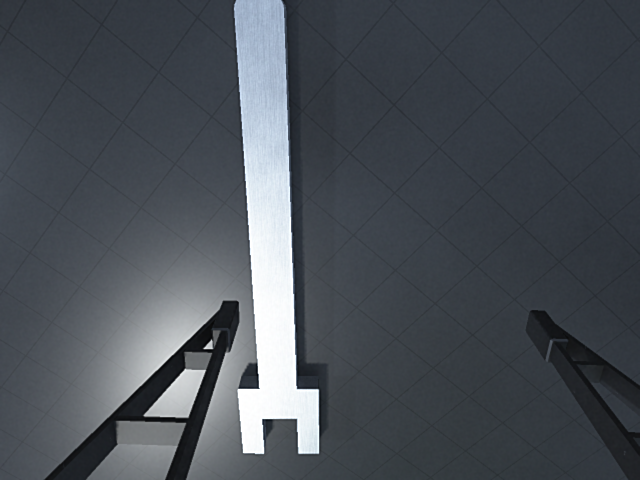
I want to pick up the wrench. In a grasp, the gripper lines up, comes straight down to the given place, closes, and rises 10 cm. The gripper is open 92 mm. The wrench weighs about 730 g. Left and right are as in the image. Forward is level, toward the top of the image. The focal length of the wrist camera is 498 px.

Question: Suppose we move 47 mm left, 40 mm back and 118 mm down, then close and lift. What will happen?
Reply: It's held firmly, and lifts cleanly.

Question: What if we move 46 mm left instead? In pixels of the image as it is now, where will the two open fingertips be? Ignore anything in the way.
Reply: (95, 310) and (381, 319)

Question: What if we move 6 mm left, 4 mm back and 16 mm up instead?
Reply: (211, 351) and (525, 362)

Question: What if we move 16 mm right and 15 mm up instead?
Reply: (284, 337) and (599, 347)

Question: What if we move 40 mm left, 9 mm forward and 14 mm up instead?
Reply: (91, 308) and (409, 319)

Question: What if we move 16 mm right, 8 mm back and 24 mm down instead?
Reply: (294, 297) and (542, 304)

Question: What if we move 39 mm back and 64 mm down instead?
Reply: (266, 313) and (463, 319)

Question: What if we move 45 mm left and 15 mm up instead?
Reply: (79, 336) and (392, 346)
